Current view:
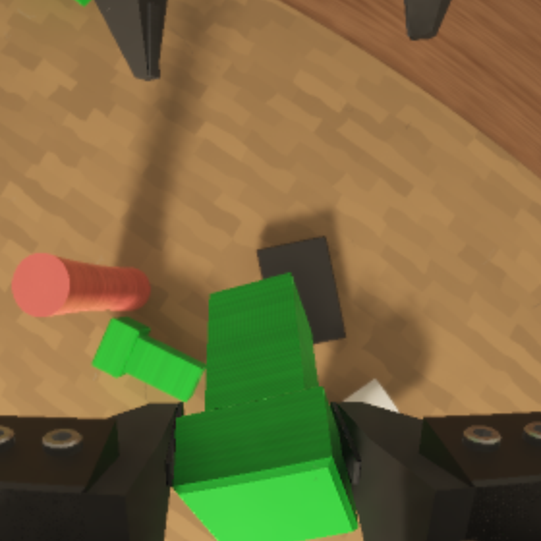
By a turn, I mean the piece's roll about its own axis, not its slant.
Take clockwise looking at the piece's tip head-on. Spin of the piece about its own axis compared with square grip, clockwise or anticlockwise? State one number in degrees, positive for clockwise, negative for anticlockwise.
19.1

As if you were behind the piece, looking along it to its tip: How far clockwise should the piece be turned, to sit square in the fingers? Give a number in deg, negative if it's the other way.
19.1
